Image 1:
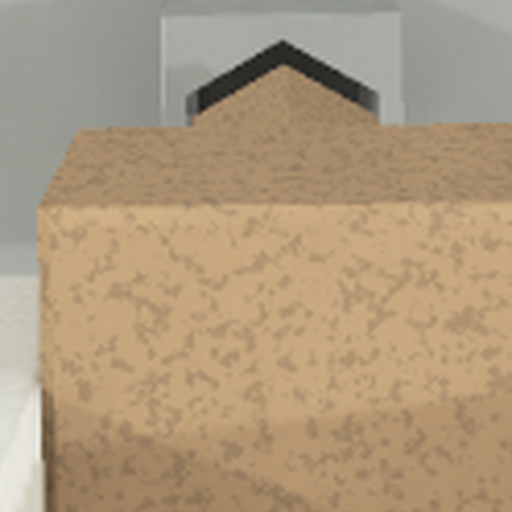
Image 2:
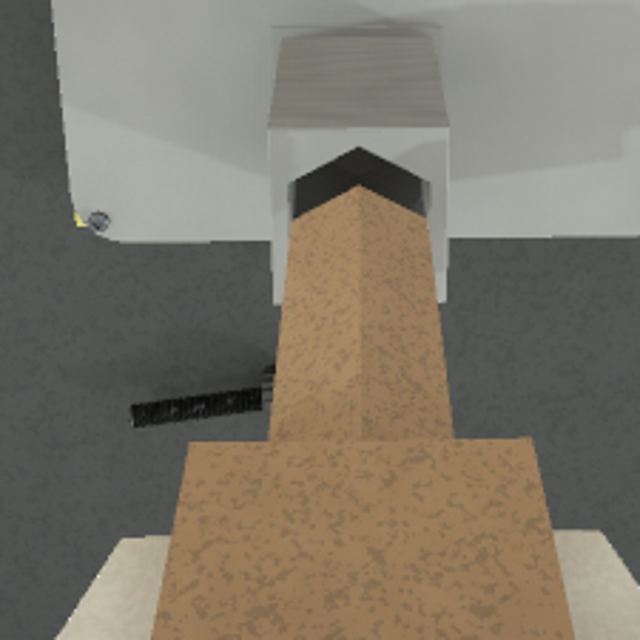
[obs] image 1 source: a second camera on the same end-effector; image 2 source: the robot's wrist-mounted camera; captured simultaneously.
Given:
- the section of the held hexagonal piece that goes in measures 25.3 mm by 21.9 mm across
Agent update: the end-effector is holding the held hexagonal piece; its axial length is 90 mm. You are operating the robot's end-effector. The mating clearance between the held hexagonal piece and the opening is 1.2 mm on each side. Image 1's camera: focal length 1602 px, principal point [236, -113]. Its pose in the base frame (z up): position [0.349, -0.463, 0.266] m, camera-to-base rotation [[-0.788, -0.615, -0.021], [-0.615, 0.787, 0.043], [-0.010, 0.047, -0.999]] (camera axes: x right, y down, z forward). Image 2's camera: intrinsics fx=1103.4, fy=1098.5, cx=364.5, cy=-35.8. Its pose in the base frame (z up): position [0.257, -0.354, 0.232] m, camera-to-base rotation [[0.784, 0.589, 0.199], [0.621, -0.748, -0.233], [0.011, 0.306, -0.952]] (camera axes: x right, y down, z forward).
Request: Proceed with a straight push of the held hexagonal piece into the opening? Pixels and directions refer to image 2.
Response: Yes. It's lined up and straight, so slide it straight in.
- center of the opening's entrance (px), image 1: [283, 148]
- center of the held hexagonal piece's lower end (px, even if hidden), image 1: [284, 166]
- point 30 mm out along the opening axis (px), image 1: [288, 207]
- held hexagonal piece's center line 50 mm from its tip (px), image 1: [297, 291]
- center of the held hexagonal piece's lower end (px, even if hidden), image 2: [359, 251]
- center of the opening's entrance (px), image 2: [359, 219]
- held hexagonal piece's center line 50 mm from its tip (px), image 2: [361, 481]
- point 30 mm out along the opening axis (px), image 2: [360, 327]
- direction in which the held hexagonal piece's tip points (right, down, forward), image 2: [-0.01, -0.30, 0.95]
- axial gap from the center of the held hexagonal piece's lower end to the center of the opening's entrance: 10.0 mm
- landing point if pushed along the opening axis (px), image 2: [359, 219]
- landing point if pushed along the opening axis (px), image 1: [283, 149]
